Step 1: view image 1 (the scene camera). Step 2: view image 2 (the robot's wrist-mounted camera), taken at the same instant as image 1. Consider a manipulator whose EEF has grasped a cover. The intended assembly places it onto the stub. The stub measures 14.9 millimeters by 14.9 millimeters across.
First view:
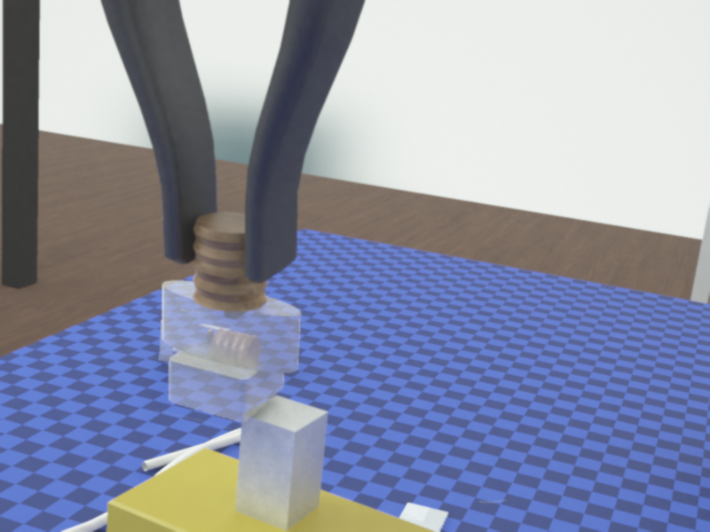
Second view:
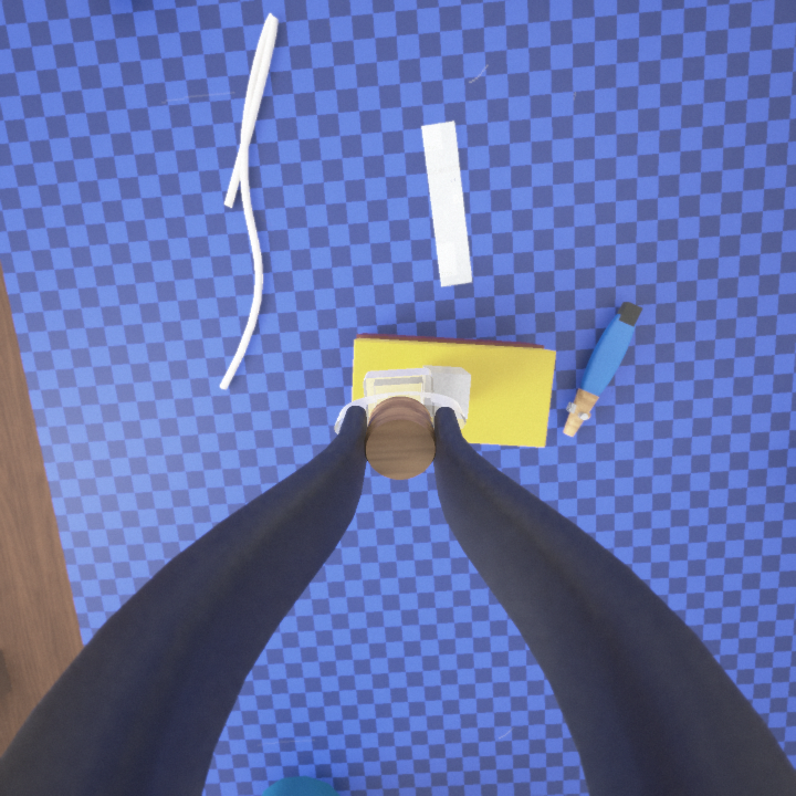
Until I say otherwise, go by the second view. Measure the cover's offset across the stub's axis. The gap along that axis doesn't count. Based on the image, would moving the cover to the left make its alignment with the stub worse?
Yes
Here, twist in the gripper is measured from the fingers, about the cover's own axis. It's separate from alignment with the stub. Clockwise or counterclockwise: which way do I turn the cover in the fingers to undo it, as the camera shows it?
clockwise
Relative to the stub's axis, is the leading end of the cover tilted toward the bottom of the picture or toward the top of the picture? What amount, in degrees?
Up, 5°
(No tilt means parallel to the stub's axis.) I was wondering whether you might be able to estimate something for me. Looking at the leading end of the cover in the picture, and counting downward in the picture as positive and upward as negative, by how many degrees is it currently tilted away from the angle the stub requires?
-5°
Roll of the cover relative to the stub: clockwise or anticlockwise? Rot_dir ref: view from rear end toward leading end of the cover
Anticlockwise
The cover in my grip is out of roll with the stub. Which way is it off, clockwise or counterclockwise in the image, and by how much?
Counterclockwise, by 7°.
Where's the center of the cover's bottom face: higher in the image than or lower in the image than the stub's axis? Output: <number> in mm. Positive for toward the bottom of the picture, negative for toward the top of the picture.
1.4
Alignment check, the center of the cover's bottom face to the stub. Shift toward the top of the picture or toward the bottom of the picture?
Up
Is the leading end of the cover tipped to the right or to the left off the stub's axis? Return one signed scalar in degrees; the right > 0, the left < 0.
-1
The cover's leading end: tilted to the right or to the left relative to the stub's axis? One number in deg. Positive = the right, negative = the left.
-1
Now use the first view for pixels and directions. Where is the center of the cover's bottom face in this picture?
(227, 394)
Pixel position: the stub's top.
(285, 412)
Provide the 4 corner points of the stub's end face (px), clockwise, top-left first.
(242, 414), (276, 395), (328, 411), (295, 432)
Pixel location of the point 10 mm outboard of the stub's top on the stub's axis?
(288, 374)
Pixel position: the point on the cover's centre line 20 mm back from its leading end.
(229, 319)
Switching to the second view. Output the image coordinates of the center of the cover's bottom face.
(399, 400)
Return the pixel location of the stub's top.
(446, 395)
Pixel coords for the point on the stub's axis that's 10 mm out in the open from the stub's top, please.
(449, 401)
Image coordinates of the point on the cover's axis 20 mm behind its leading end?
(400, 418)
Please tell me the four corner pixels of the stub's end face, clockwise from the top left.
(426, 372), (471, 375), (467, 419), (423, 416)
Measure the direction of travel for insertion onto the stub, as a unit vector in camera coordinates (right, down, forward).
[0.02, -0.17, 0.99]
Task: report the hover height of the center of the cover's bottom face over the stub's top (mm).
1.2 mm
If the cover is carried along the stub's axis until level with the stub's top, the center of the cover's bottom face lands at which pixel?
(399, 400)
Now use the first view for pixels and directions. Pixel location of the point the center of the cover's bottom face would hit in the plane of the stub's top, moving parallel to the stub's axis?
(227, 398)
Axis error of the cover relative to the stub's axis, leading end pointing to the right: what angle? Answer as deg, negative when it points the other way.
2
